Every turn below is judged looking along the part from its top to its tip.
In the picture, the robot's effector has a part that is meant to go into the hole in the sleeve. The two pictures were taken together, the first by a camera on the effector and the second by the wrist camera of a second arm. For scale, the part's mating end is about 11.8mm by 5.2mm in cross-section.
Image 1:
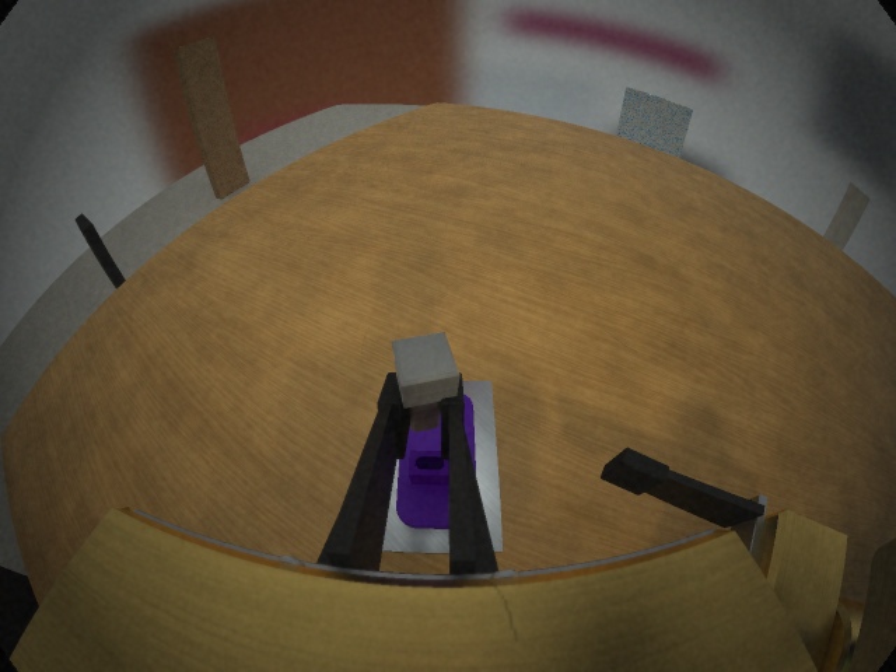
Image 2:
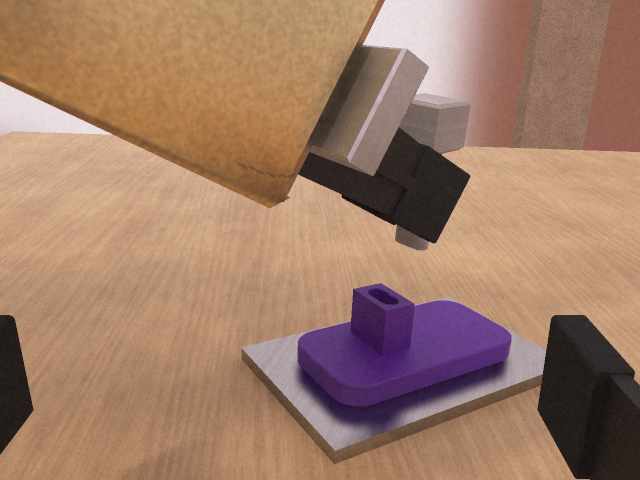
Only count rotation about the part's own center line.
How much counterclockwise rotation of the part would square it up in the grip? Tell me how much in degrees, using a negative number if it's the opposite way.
-15
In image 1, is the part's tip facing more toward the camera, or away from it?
Away
